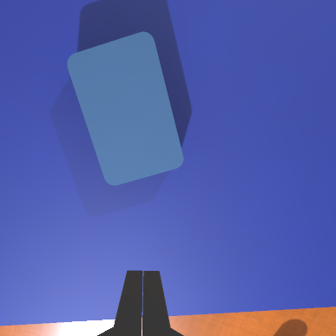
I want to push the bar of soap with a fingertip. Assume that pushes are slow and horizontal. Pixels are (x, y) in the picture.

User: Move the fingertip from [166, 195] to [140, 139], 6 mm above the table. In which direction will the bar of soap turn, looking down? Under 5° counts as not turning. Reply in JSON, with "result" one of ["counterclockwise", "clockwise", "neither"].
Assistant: {"result": "neither"}

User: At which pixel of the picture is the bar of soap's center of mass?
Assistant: [128, 113]

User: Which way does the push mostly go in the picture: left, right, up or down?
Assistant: up
